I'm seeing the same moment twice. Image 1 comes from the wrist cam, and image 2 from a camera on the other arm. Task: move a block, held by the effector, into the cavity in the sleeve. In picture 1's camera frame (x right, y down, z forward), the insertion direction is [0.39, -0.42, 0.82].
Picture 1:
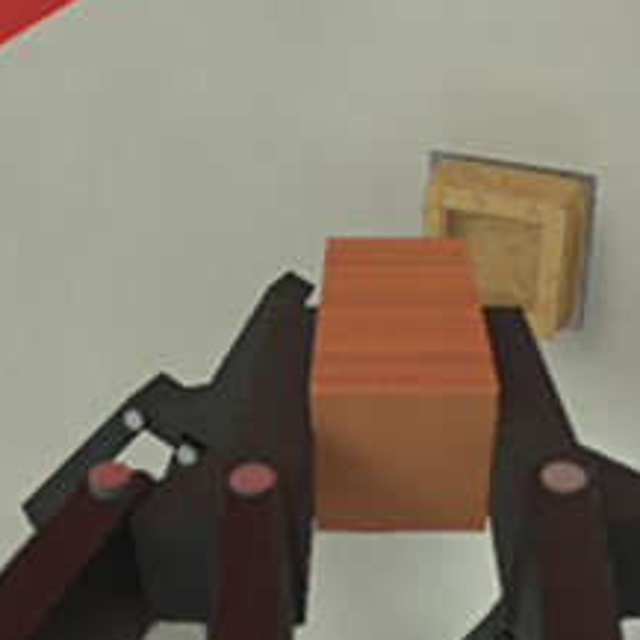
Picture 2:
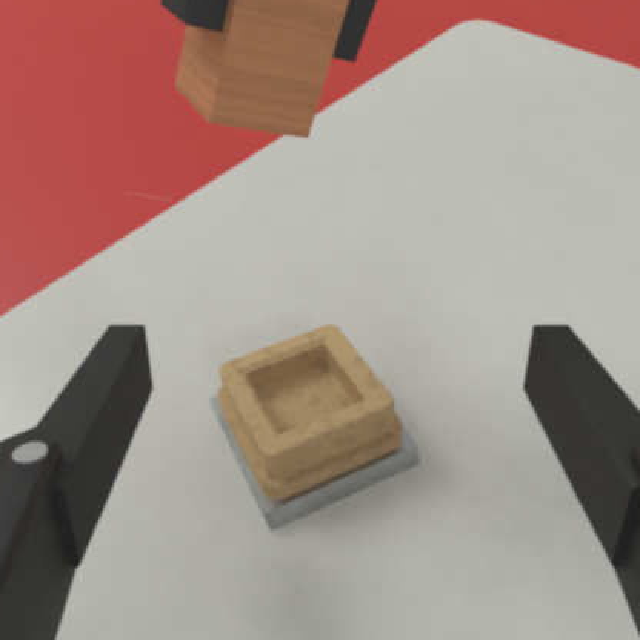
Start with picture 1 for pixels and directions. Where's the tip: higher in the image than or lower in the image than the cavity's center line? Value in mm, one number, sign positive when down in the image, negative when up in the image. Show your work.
Tip at [394, 297], cavity at [489, 264]
Gap along the axis ≈ 62.0 mm
Pushed straight in, it lands at [499, 180]
Its miss has a component of 85.8 px up in the image
Scale that way ≈ 4.11 px/mm
Offset = 85.8 / 4.11 = 20.9 mm
Answer: -20.9
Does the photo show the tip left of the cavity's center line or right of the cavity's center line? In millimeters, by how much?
right, 1.2 mm
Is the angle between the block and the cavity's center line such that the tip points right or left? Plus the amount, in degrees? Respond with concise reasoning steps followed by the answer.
Tip at [394, 297]
30 mm back along its center line: [399, 398]
If it were straight, that would be at [313, 389]
The difference has a component of 81.3 px right
At about 6.9 px/mm, that's 81.3 / 6.9 = 11.8 mm
Its back end leans asin(11.8 / 30) = 23° that way, so its tip points left
Answer: left, 23°
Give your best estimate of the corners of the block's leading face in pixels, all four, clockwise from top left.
[326, 236], [464, 236], [458, 355], [329, 355]
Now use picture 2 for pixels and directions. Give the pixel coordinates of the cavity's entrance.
[303, 382]
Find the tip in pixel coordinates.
[240, 112]
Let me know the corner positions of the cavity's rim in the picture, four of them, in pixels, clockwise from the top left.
[244, 370], [324, 340], [365, 395], [279, 431]
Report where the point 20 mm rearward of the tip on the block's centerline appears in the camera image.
[264, 12]
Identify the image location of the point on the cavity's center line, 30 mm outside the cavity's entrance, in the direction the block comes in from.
[291, 287]
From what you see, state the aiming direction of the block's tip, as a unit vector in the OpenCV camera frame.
[-0.29, 0.83, 0.49]
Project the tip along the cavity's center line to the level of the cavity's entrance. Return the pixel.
[274, 332]
